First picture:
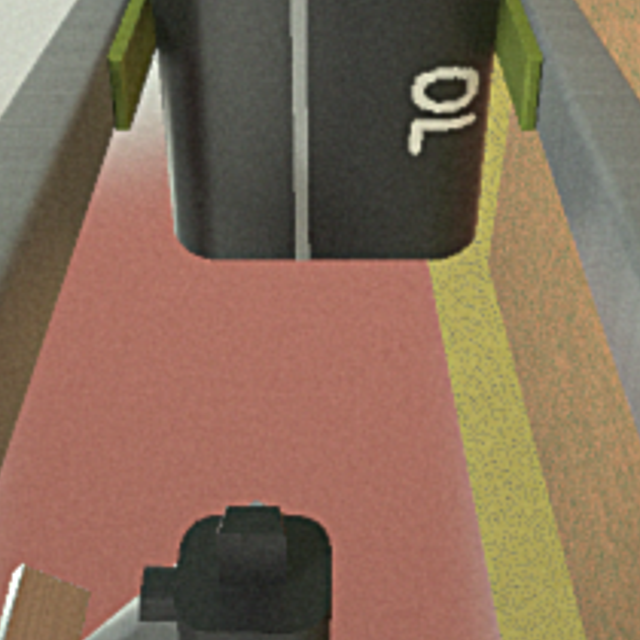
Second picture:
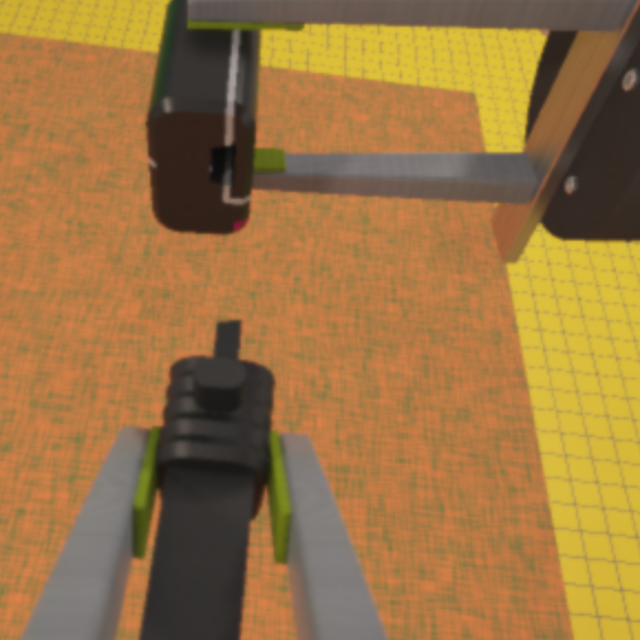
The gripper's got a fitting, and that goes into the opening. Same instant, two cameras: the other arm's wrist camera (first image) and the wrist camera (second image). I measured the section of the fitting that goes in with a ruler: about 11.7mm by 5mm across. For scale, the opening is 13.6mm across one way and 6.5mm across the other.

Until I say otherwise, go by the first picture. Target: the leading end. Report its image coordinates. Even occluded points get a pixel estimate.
(251, 519)
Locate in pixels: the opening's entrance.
(294, 230)
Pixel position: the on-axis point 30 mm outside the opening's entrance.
(297, 370)
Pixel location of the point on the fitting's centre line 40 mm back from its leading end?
(257, 637)
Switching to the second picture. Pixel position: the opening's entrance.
(222, 165)
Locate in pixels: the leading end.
(228, 336)
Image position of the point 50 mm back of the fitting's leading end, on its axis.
(200, 567)
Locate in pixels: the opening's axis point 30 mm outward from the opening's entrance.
(215, 250)
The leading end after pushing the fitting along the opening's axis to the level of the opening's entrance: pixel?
(242, 140)
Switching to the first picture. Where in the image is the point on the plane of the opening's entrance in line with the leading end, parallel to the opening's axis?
(236, 254)
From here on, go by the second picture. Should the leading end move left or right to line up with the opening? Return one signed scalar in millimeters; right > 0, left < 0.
-4.5
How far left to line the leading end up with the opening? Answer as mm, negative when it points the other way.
4.5
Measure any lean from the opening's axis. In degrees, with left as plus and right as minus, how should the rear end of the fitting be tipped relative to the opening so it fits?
-2°
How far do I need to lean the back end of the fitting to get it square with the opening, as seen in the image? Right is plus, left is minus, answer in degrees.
2°
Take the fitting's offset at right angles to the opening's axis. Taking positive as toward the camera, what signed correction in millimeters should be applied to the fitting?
-8.2 mm
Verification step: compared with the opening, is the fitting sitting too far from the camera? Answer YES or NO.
NO
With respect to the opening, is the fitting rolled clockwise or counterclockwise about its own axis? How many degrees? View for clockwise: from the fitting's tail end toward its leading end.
0 degrees
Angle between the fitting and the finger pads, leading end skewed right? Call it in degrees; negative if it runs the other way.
4
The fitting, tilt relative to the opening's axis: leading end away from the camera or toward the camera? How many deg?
Away, 1 degree
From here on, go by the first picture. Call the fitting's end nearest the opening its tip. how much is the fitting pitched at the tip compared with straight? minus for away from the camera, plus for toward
+2°
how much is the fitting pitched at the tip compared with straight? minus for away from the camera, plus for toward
+2°
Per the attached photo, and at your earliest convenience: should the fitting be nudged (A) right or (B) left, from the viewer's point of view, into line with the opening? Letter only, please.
A
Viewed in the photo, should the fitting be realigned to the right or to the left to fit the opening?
Right
